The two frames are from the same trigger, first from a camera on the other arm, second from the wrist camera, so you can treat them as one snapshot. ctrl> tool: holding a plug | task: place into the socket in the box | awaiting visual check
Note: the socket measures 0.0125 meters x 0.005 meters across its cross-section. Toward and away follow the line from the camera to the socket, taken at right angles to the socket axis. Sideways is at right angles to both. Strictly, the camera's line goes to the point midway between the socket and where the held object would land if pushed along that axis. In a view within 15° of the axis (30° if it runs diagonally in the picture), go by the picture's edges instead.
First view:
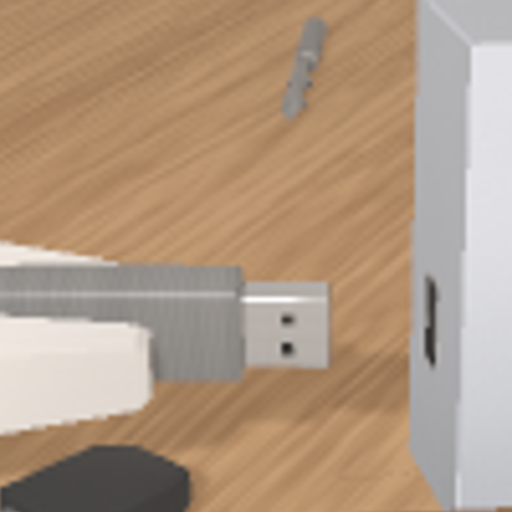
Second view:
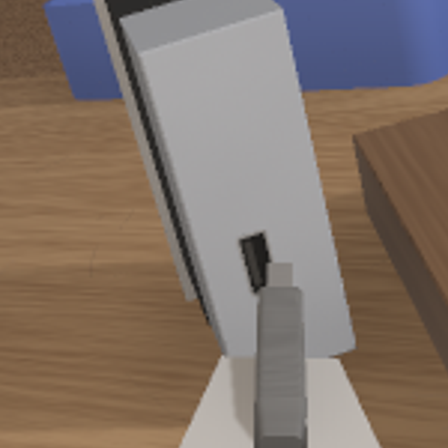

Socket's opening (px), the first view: [431, 321]
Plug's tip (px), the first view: [329, 325]
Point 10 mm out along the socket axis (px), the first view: [362, 327]
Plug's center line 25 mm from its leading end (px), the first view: [150, 323]
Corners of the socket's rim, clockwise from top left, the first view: [427, 273], [437, 287], [434, 368], [425, 353]
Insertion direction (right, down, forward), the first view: [0.97, -0.12, 0.19]
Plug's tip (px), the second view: [279, 291]
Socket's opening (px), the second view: [258, 264]
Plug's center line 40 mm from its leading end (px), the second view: [279, 423]
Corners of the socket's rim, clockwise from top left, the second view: [238, 239], [263, 231], [277, 287], [253, 295]
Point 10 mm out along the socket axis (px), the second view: [270, 286]
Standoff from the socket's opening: 14.9 mm
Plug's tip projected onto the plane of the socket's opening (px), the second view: [260, 257]
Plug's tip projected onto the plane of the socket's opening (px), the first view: [432, 315]
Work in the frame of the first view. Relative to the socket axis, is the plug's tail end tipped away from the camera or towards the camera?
Away
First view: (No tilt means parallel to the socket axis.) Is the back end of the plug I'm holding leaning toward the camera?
No.
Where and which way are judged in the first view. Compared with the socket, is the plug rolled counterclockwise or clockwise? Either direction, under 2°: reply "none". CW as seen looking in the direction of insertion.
Clockwise
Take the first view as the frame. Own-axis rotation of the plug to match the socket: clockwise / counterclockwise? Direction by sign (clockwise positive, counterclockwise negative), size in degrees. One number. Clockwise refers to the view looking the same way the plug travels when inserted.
-14
